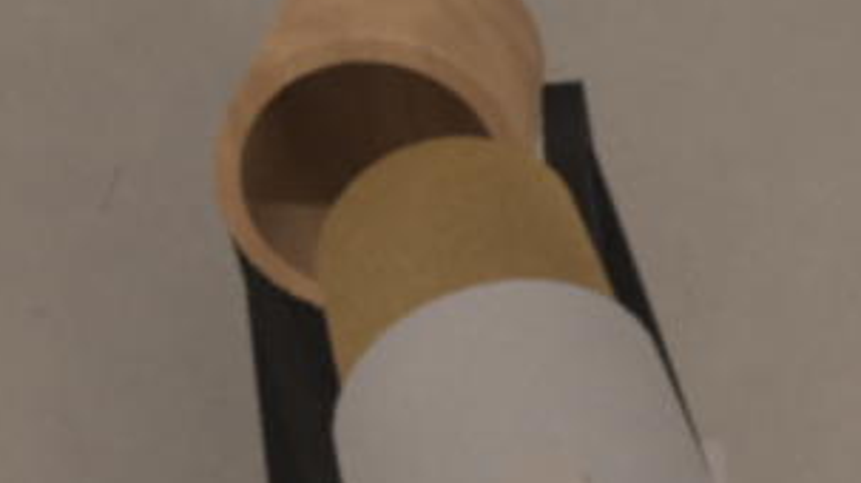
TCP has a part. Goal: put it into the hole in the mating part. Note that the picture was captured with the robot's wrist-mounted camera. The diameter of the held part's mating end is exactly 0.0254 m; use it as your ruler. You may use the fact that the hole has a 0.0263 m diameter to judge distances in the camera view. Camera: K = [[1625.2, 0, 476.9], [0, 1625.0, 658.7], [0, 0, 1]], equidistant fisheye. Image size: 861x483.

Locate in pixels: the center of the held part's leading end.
(446, 242)
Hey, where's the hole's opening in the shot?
(370, 182)
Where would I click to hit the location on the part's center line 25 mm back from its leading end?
(501, 414)
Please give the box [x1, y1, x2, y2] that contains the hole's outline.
[240, 60, 503, 296]
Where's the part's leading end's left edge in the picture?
(323, 234)
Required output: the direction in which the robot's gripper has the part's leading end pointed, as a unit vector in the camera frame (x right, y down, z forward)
[-0.20, -0.76, 0.61]
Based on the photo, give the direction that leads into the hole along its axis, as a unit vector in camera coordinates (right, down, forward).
[0.08, -0.68, 0.73]
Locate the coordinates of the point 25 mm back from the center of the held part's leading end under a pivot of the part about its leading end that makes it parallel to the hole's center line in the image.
(418, 385)
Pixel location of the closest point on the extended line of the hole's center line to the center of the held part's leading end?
(361, 211)
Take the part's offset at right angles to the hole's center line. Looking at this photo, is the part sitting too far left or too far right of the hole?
It's sitting too far right.
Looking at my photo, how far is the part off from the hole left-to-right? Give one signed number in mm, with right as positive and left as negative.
+8.6 mm
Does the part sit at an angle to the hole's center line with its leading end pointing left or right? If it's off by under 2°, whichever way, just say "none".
Left
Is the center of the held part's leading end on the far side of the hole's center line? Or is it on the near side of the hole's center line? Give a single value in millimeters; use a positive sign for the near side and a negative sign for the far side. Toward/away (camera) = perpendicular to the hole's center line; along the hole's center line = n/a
-1.1
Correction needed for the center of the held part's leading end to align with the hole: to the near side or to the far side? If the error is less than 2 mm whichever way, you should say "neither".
neither
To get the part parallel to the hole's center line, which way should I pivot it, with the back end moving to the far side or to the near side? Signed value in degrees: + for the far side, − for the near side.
-4
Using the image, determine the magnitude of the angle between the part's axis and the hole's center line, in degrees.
18°
